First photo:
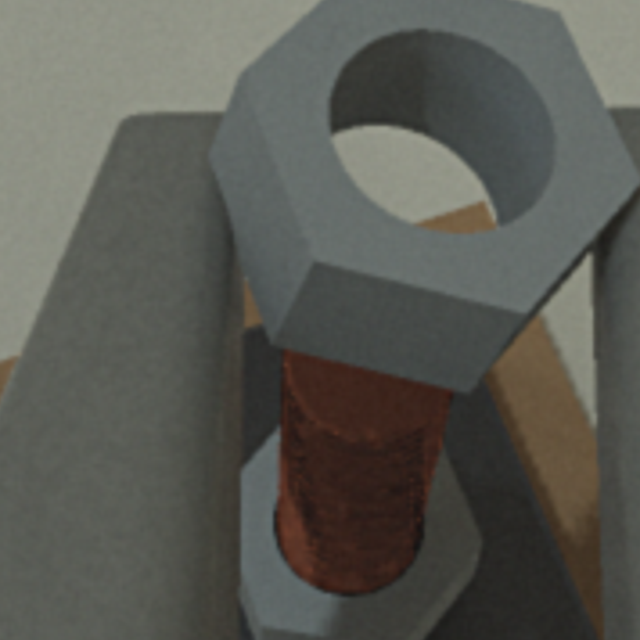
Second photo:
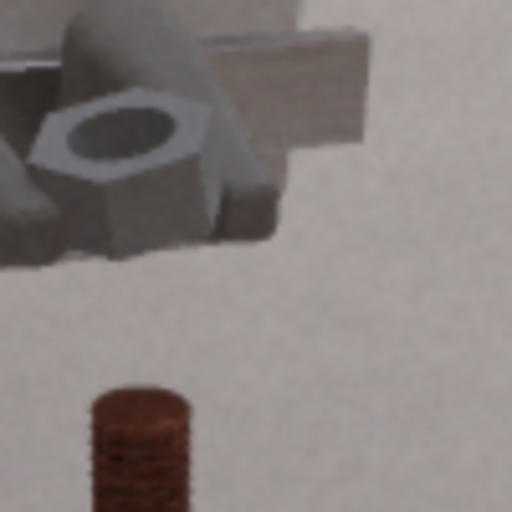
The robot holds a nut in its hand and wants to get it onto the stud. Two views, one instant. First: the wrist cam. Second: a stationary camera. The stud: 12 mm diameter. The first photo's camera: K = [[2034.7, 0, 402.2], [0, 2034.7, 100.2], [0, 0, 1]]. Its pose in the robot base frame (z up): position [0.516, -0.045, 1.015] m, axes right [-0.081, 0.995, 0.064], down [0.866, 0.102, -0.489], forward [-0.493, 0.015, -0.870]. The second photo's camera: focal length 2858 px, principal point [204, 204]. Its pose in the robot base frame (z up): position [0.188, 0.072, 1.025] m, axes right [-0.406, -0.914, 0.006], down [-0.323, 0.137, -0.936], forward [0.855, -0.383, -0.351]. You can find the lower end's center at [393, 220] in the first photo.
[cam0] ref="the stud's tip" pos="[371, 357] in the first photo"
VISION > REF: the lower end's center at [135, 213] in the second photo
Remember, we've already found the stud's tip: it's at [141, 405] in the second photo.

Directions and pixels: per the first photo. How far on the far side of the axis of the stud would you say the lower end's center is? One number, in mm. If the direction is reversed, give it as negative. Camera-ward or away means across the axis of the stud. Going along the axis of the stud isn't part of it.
-1.1
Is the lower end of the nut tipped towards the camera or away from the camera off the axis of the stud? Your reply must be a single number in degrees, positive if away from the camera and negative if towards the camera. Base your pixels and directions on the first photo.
-5
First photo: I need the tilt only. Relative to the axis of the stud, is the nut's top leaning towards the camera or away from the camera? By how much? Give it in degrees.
away, 5°
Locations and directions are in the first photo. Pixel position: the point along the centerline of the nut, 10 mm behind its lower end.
[442, 130]
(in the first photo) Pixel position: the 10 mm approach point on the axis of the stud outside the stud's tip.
[379, 296]
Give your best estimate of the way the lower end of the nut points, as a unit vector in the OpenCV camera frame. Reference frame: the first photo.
[-0.26, 0.52, 0.81]
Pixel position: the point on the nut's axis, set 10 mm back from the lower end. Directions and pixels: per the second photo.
[121, 135]
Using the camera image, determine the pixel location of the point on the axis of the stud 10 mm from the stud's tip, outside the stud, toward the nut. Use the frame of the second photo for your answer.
[140, 324]
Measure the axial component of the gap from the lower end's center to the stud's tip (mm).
23.2 mm
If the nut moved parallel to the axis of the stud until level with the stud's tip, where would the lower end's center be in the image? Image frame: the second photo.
[135, 401]
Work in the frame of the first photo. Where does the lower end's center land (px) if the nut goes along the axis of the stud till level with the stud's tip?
[372, 373]
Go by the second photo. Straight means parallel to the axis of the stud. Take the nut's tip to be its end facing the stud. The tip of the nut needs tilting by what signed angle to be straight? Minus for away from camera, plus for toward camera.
+8°
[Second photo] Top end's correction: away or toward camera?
away
